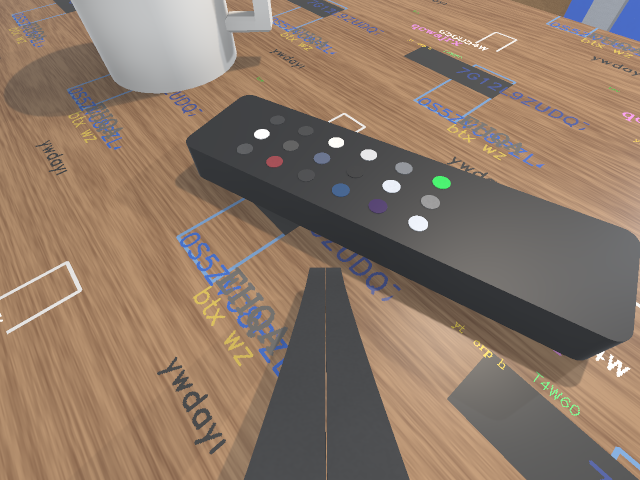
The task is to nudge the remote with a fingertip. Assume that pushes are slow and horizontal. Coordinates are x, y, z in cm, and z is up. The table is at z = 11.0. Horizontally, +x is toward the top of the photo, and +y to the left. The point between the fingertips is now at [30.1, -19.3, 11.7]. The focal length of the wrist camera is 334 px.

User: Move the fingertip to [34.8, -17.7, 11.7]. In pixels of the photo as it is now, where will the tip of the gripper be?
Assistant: [288, 184]

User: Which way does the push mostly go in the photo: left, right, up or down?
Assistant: up

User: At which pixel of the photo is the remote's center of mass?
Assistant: [379, 198]

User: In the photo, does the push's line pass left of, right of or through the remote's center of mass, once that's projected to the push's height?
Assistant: Left of it

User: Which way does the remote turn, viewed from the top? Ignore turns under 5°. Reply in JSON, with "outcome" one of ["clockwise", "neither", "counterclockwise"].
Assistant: {"outcome": "clockwise"}

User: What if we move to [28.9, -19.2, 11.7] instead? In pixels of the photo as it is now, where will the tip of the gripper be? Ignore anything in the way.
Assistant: [321, 307]

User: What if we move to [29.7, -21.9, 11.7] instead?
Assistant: [400, 285]

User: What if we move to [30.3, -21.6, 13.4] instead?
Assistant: [397, 243]

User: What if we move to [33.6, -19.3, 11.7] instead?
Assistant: [324, 204]

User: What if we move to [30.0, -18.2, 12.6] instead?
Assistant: [291, 264]
